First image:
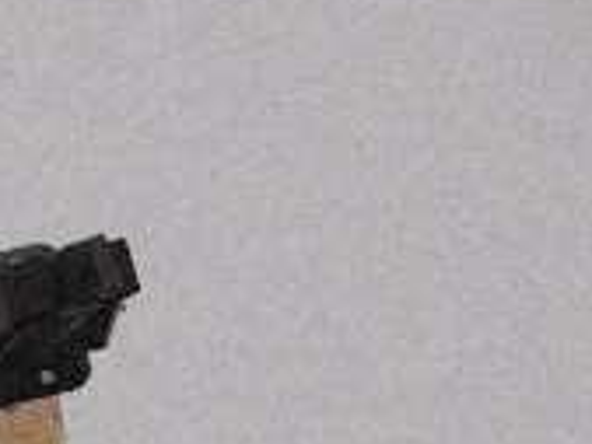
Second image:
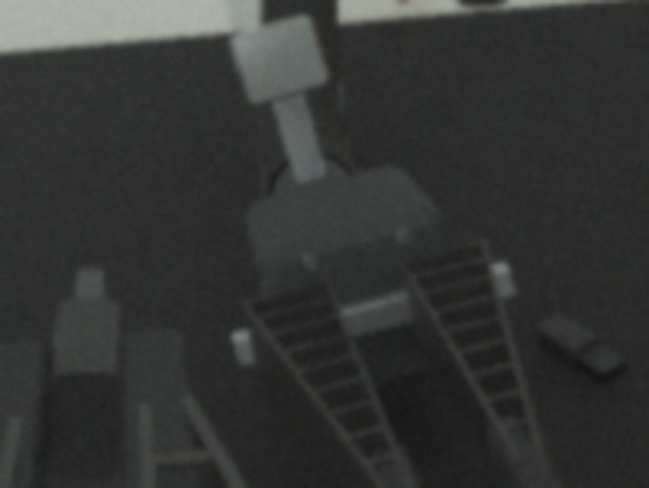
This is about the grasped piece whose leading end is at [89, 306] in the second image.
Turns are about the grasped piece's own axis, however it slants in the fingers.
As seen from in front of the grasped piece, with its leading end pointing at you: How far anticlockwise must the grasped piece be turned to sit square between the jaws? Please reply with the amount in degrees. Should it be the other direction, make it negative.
-5
